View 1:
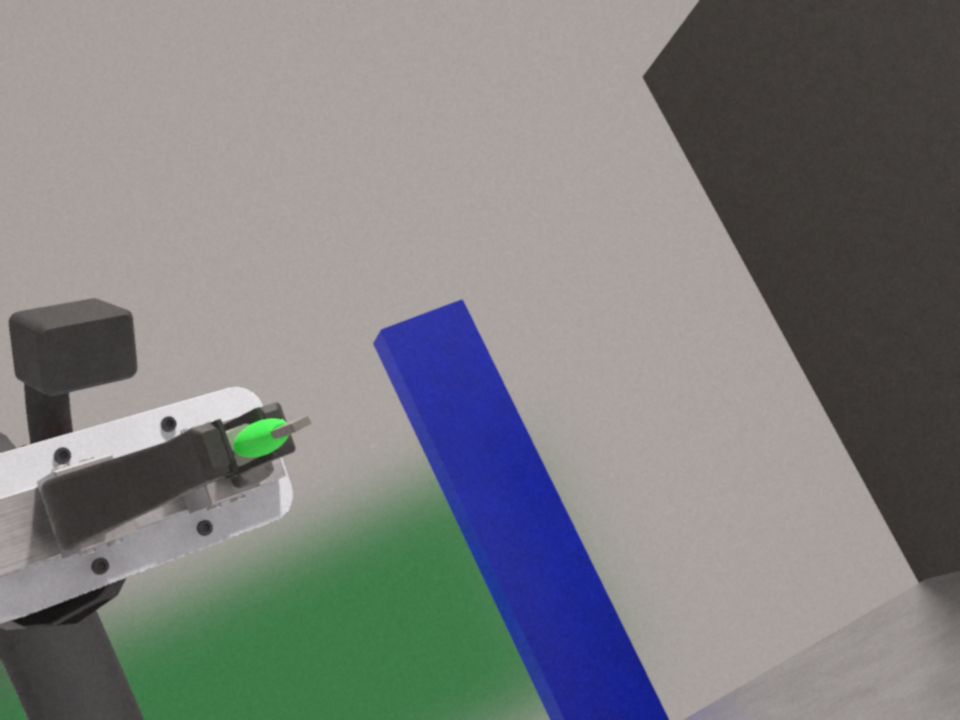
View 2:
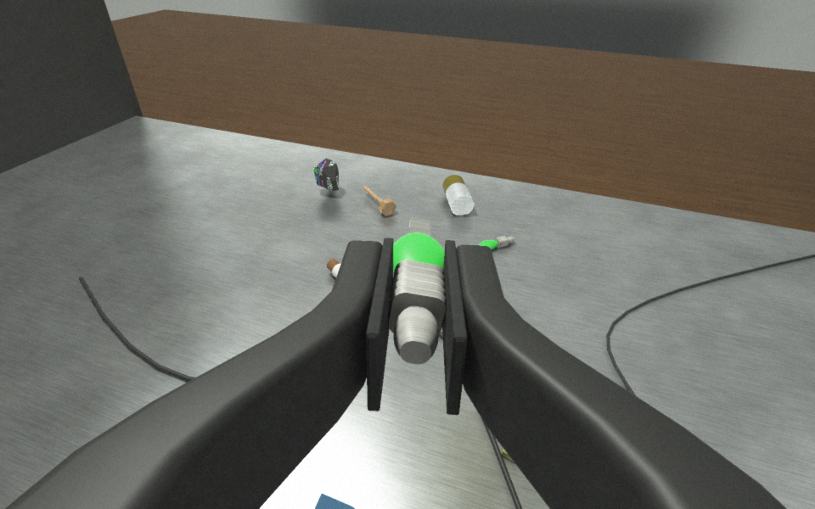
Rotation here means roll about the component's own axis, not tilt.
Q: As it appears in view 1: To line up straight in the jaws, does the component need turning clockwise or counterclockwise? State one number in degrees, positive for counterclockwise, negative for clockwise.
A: -8
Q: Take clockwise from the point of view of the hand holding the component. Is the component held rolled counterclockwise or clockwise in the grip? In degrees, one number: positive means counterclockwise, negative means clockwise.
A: -8
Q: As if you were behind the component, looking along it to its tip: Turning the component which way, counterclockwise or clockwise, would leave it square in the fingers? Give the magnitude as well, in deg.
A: Counterclockwise, 8°
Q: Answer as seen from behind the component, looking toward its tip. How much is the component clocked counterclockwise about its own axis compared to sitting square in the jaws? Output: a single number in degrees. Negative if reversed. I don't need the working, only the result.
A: -8
